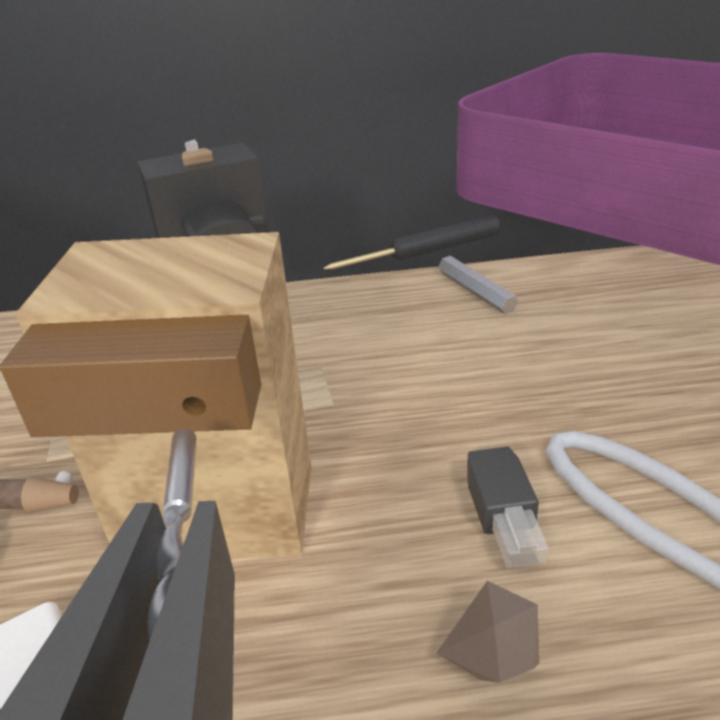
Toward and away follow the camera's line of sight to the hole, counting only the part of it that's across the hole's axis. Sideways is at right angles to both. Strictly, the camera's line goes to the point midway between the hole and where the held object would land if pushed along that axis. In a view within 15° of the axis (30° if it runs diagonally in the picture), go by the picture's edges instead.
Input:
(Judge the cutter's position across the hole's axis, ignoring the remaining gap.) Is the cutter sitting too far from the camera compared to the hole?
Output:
No

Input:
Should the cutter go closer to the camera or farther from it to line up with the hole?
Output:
Farther

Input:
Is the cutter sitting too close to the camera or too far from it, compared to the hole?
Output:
Too close

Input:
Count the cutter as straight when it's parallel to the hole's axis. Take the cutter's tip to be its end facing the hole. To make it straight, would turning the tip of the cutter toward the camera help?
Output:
Yes

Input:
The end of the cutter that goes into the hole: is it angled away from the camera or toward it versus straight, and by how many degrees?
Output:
Away from the camera, 13.8°

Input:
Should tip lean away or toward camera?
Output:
toward

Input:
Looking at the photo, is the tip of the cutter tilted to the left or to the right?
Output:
To the left.

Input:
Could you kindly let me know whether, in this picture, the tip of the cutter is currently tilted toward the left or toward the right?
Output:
The tip is tilted toward the left.

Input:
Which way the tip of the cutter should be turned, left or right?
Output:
It should be turned to the right.
